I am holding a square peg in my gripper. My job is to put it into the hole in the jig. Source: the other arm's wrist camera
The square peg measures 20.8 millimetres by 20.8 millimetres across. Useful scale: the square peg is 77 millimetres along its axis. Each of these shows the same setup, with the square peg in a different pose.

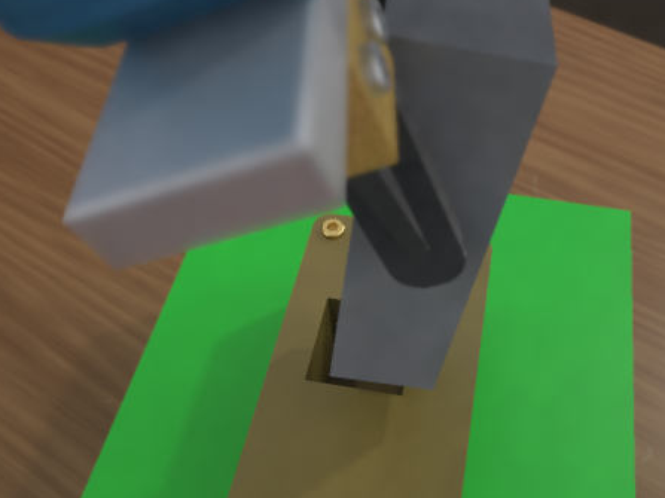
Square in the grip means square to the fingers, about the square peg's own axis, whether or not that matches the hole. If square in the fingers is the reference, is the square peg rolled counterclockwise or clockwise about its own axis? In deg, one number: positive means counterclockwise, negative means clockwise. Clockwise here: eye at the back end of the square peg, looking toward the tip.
-6
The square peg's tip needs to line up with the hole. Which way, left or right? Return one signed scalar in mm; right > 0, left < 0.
-4.9
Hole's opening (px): (363, 344)

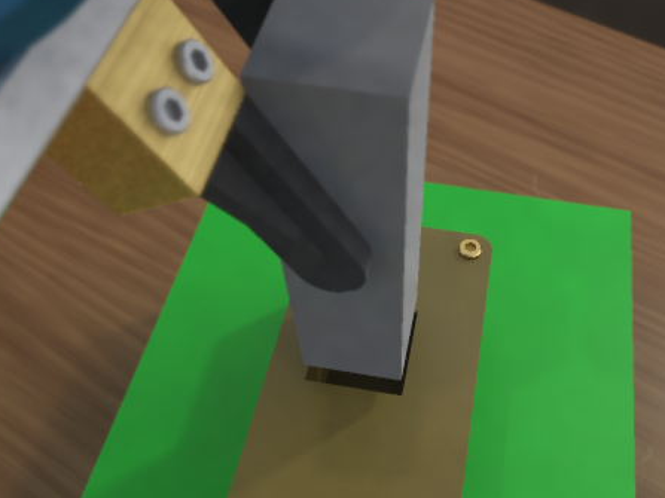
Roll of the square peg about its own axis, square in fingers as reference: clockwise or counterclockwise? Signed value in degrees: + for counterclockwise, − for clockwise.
0
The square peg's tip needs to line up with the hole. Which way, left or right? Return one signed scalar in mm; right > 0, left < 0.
0.0
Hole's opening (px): (363, 344)

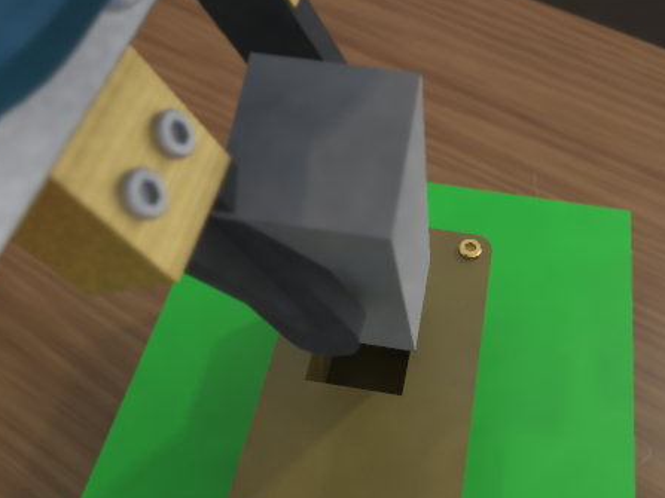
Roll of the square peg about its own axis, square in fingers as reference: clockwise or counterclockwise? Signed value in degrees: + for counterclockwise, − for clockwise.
0
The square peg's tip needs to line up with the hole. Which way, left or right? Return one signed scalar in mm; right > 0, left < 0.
-3.4
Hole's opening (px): (363, 344)

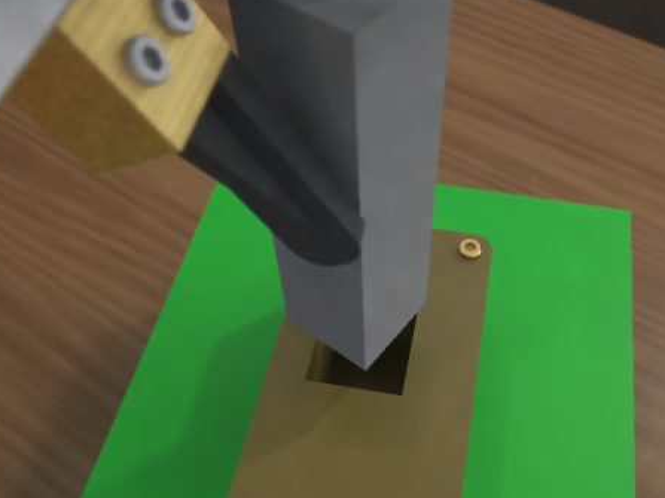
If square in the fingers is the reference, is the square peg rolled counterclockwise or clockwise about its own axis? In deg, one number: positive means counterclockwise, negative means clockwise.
-27
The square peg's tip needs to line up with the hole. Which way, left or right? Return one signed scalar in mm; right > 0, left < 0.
+0.7
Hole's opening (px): (363, 344)

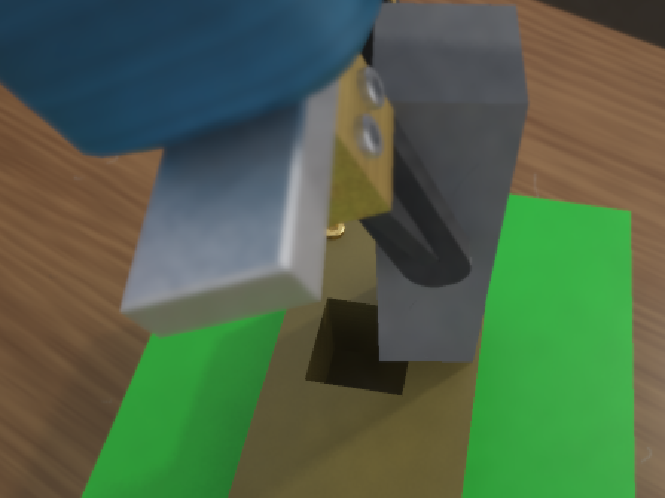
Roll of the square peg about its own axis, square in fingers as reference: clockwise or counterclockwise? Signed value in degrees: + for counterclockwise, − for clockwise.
0
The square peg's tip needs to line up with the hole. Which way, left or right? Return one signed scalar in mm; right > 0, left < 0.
-14.2
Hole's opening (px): (363, 344)

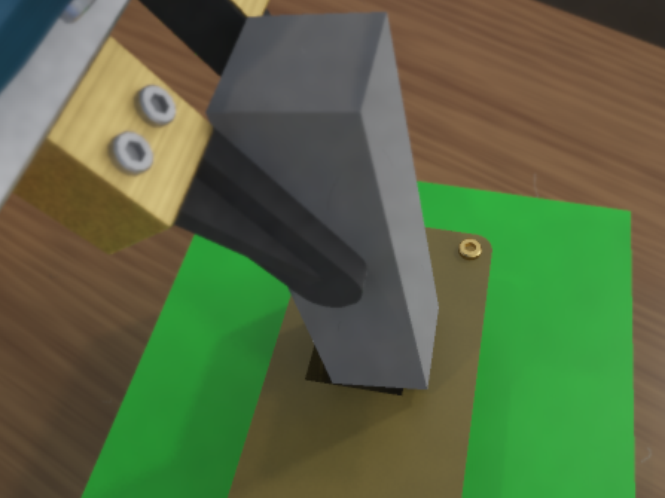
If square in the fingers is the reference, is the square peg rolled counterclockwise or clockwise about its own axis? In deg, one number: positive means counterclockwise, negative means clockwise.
0
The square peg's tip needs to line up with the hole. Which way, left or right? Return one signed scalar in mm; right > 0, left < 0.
-5.4
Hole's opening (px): (363, 344)
